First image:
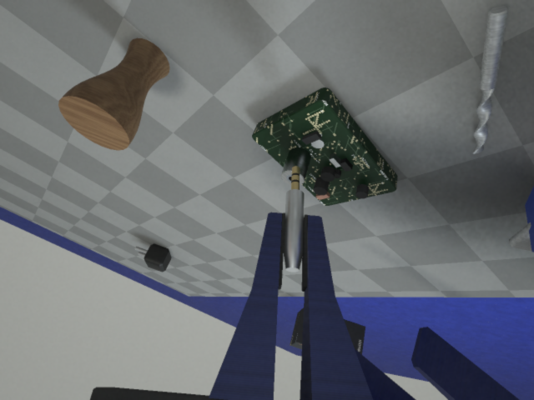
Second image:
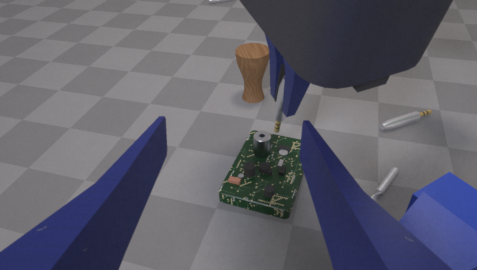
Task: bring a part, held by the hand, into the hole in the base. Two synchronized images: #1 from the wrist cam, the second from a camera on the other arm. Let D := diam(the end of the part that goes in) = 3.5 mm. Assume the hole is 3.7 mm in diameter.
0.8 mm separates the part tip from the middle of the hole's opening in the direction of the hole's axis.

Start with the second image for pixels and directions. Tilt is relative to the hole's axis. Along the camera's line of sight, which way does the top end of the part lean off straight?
Toward the camera
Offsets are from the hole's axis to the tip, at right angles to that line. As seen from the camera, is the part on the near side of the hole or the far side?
far
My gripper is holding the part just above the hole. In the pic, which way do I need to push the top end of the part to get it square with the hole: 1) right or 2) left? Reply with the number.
2
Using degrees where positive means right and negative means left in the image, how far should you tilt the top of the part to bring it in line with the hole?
-6°
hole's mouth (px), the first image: (292, 178)
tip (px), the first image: (295, 167)
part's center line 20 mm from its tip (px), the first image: (294, 206)
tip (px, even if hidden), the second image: (276, 131)
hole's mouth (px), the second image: (262, 135)
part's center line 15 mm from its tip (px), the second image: (279, 116)
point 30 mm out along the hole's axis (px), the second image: (262, 97)
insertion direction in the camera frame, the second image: [0.04, 0.77, 0.63]
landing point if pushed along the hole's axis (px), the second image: (276, 132)
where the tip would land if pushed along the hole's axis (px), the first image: (296, 166)
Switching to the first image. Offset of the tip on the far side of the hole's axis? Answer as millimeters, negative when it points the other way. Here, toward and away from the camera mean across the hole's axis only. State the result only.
-10.3
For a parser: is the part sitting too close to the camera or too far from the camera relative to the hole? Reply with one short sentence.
It is too close to the camera.
